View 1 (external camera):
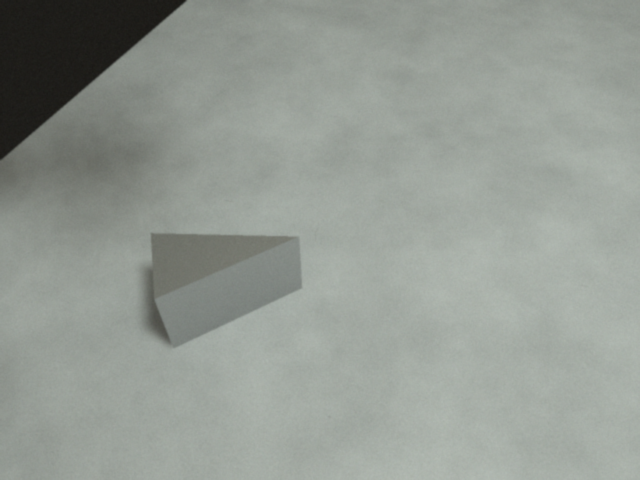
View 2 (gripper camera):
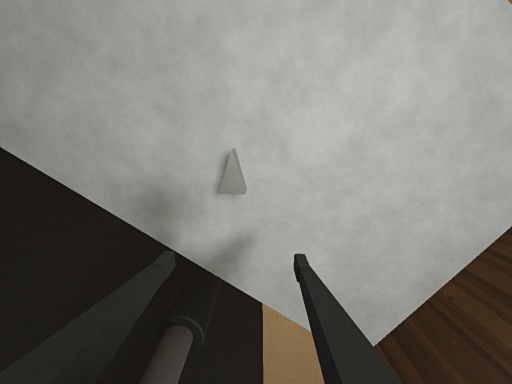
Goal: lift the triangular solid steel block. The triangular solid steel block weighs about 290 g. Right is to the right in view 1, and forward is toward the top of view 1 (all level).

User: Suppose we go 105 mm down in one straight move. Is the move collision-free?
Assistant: Yes.
